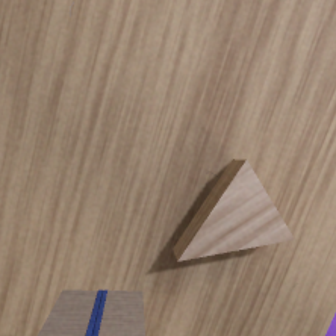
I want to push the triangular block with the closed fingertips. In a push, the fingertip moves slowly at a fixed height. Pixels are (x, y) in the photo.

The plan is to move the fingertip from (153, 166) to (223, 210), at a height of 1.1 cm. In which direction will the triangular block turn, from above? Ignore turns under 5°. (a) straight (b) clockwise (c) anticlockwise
a
